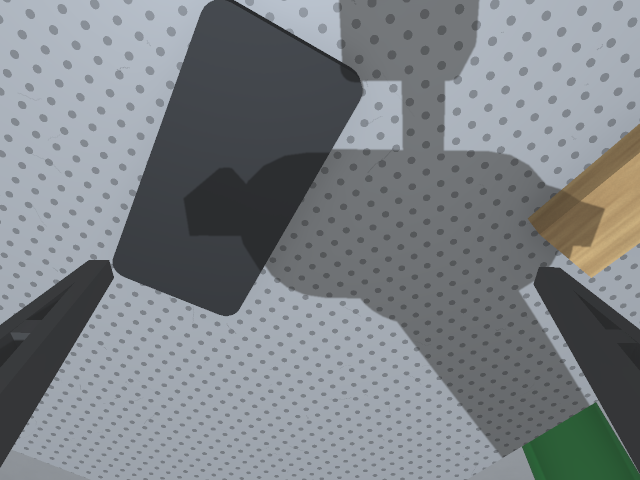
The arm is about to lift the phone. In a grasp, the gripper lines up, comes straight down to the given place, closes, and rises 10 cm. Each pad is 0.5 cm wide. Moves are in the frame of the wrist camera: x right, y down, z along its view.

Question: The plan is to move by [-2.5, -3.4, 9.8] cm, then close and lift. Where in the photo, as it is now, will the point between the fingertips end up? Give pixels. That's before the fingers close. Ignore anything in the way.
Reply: [265, 180]

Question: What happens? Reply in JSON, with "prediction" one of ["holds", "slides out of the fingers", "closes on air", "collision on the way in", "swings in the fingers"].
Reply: {"prediction": "collision on the way in"}
